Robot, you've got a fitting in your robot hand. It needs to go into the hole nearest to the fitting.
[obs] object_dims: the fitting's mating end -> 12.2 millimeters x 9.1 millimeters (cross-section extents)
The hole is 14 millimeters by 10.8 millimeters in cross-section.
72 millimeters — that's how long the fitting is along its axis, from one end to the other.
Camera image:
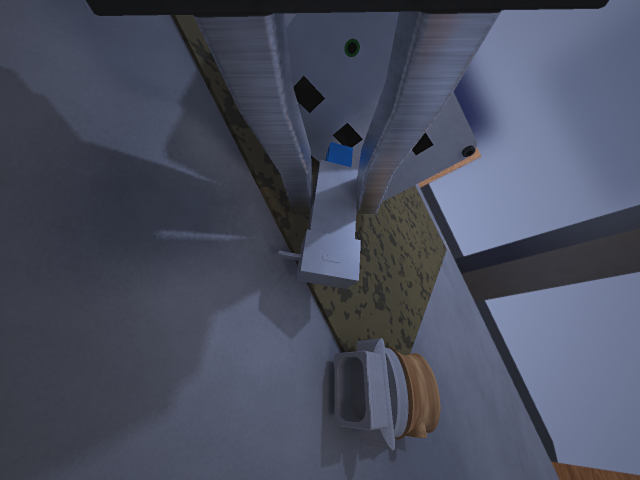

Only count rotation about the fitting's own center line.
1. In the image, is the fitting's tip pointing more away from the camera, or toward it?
Away

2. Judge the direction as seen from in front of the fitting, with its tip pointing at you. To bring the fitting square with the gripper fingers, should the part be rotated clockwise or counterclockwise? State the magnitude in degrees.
Clockwise, 14 degrees

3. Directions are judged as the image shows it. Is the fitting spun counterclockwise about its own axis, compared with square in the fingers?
No

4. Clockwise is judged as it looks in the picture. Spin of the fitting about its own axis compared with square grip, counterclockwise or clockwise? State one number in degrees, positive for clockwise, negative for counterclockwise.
14

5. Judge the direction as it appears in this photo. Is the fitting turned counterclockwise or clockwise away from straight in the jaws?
Clockwise
